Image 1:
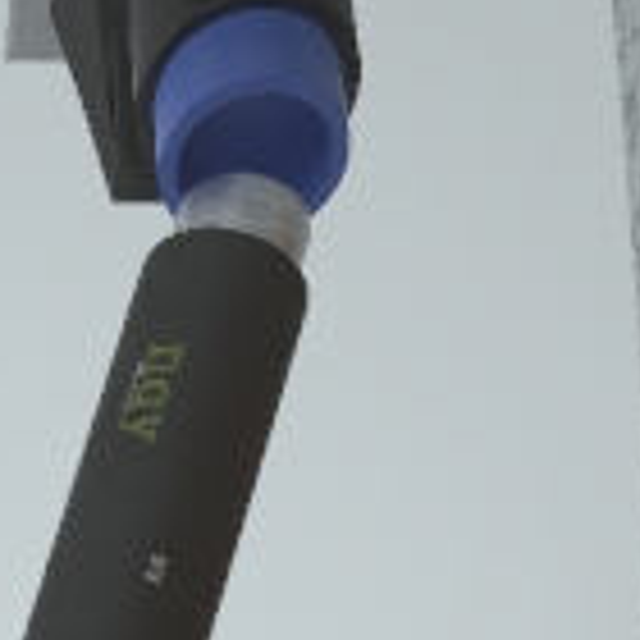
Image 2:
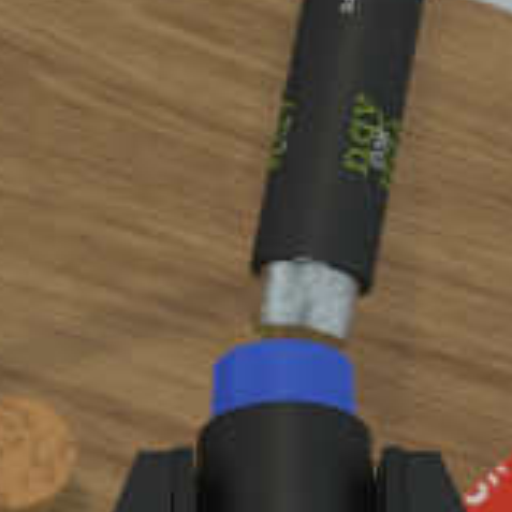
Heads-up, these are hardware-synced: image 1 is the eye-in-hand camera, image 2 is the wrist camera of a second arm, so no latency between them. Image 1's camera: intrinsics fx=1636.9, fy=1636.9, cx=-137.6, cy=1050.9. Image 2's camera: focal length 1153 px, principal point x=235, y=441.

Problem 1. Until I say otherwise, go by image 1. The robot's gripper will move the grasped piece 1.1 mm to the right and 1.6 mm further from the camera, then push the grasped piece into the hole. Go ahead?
Not yet. That move goes the wrong way. Swing the grasped piece's back end 19° to the right and 6° nearer to the camera, pivoting on its tip. Move the grasped piece 1.1 mm to the right and 1.6 mm nearer to the camera. Then slide it straight in.
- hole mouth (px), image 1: x=253, y=163
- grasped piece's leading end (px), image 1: x=244, y=221
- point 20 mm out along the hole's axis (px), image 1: x=272, y=351
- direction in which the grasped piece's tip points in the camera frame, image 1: [0.30, -0.93, 0.20]
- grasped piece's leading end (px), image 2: x=299, y=337
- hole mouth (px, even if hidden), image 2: x=282, y=374
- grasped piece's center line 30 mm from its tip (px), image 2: x=348, y=78
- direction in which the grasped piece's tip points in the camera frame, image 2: [-0.19, 0.97, -0.14]
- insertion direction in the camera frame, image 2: [0.00, 0.91, -0.42]
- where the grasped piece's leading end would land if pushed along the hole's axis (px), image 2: x=300, y=371
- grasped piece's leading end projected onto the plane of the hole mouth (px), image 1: x=241, y=184
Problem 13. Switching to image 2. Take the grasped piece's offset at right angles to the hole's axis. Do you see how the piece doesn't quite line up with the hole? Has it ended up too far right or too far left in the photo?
It's ended up too far right.
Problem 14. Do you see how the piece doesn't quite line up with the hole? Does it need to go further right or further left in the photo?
It needs to go further left.
